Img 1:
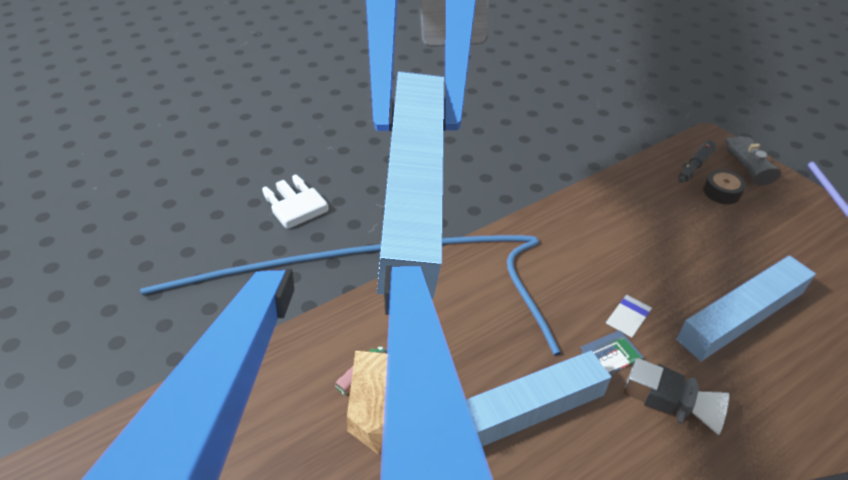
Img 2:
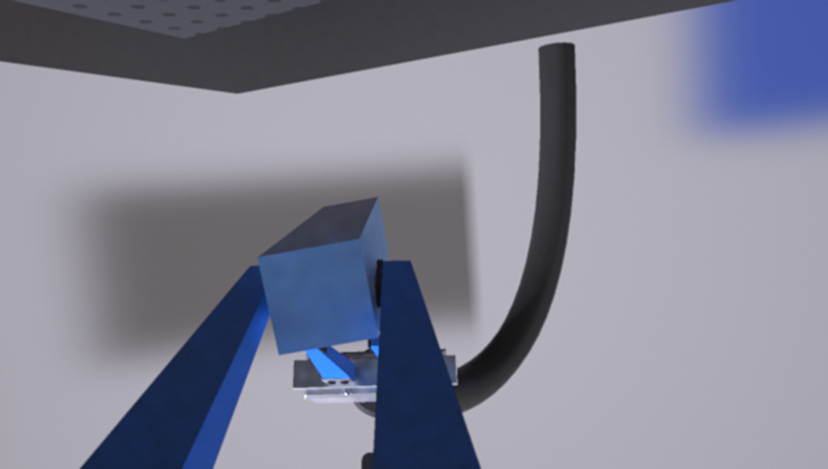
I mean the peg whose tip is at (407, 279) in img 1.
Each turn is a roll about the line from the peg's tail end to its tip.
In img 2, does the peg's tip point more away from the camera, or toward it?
Away
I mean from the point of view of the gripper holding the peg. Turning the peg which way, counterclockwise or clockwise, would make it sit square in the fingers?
Clockwise
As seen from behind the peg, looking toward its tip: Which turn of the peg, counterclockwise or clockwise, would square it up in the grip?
Clockwise
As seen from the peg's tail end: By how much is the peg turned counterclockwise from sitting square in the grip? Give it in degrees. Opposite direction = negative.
8
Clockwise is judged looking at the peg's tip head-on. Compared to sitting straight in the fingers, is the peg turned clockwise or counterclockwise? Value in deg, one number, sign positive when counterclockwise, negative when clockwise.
-8
